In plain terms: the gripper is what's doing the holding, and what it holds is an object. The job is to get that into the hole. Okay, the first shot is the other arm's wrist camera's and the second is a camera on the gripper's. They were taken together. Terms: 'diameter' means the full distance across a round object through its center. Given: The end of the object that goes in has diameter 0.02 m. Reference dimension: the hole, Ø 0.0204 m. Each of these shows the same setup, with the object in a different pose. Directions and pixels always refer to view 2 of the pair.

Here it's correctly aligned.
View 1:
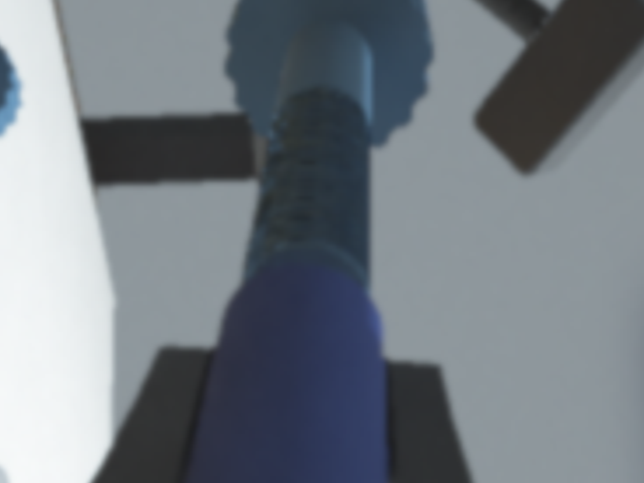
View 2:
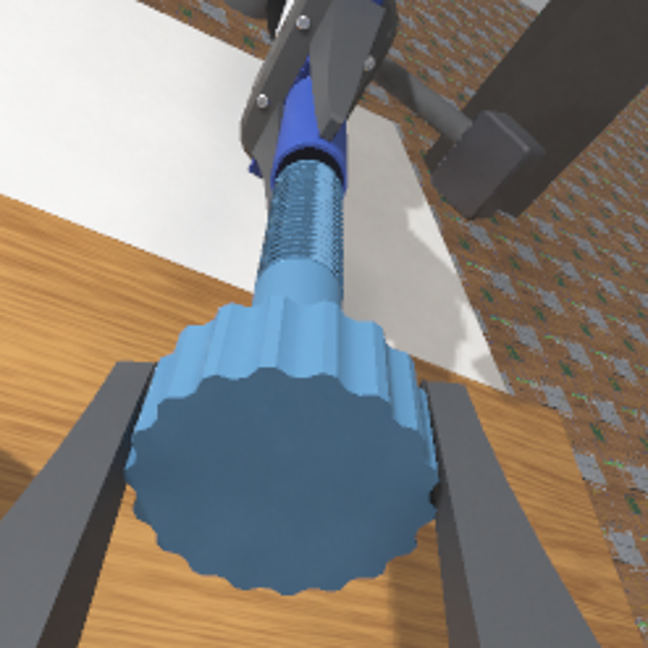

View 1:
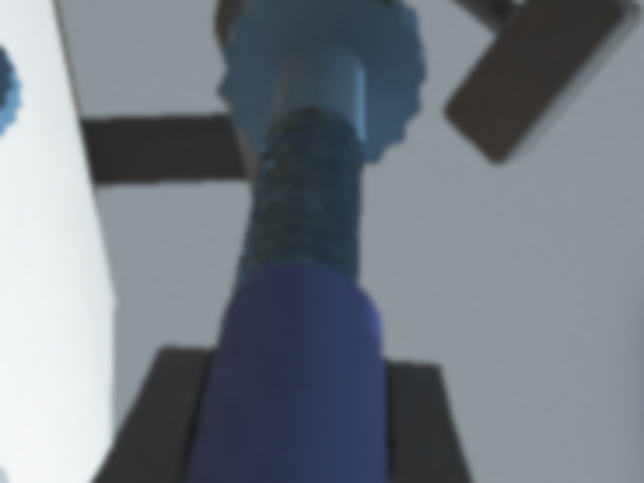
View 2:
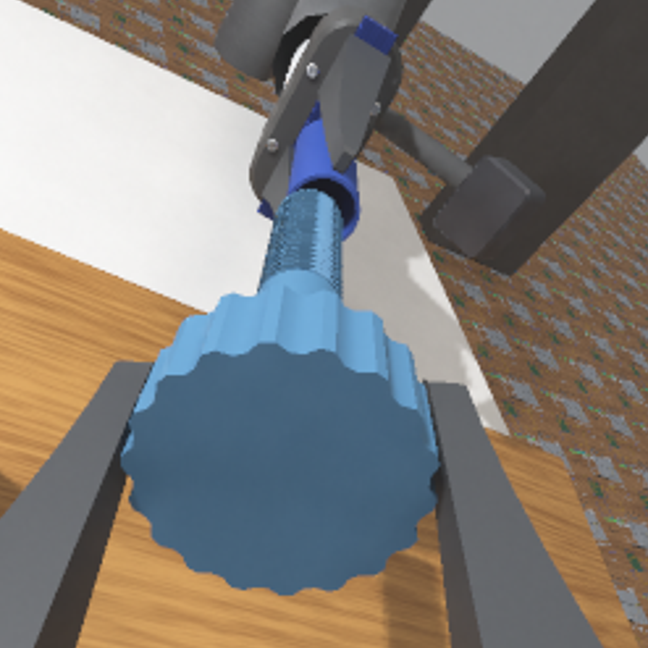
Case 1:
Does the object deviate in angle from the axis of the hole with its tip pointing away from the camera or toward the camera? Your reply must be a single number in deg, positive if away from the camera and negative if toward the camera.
1

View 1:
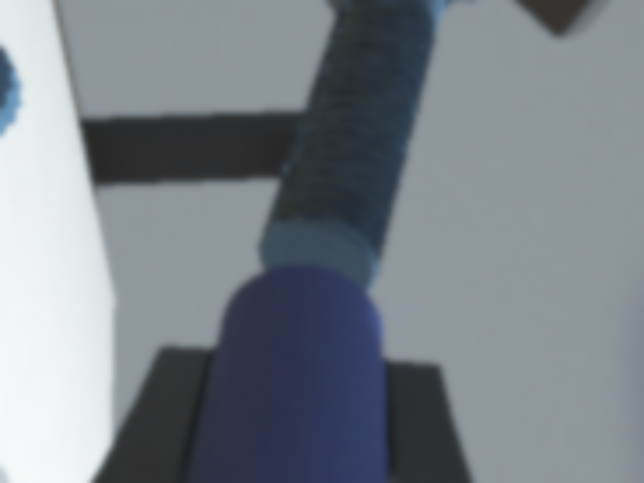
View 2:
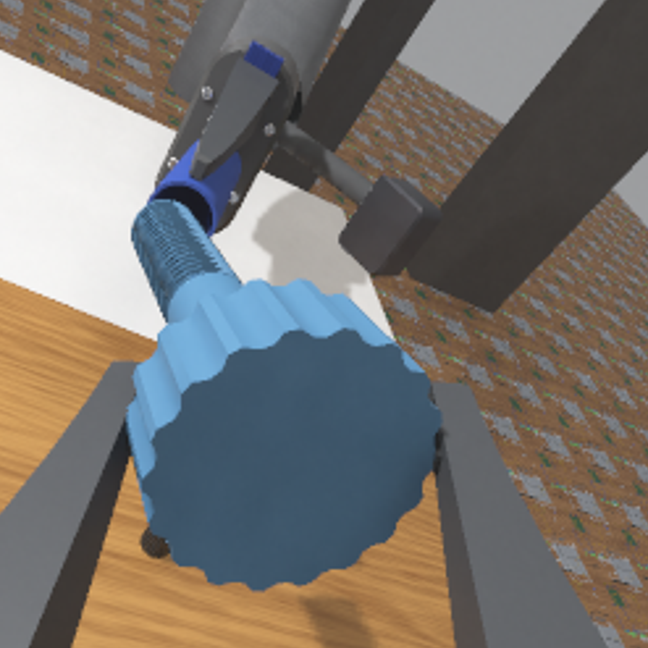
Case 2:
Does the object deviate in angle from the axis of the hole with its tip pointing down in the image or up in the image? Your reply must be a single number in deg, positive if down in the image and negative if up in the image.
-1
